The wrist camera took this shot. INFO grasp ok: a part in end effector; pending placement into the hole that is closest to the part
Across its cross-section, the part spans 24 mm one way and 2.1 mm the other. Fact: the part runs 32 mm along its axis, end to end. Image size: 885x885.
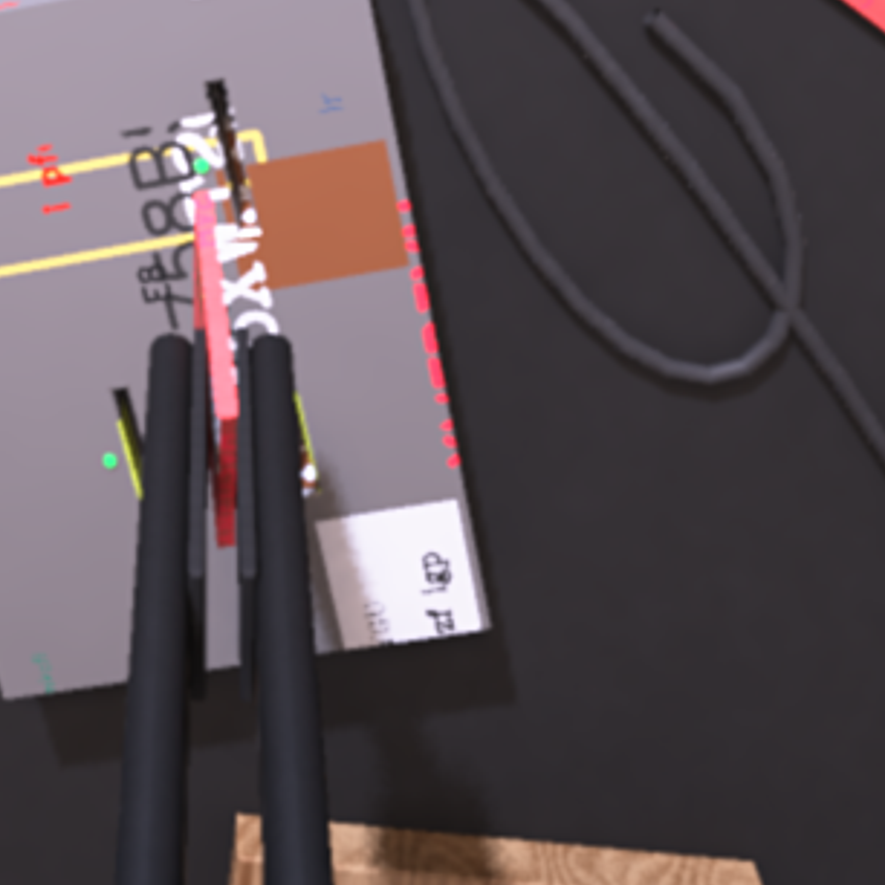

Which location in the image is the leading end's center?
x=201, y=259
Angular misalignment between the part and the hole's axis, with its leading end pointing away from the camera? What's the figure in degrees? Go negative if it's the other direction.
-18.0
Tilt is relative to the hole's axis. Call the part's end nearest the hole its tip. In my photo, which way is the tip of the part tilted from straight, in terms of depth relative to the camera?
Toward the camera
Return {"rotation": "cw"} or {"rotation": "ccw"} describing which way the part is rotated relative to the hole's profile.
{"rotation": "cw"}
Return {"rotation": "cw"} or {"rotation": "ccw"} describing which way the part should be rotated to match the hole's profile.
{"rotation": "ccw"}
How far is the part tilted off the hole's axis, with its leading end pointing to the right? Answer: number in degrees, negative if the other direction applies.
-7.5
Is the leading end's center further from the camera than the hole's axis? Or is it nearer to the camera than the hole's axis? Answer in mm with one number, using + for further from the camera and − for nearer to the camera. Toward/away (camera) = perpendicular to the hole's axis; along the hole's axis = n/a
1
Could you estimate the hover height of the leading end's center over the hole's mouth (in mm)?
28
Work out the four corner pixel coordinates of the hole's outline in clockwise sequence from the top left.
x=205, y=84, x=222, y=81, x=257, y=231, x=241, y=234
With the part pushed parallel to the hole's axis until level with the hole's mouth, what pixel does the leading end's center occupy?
x=208, y=161
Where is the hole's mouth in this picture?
x=232, y=159
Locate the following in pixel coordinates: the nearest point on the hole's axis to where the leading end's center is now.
x=228, y=257
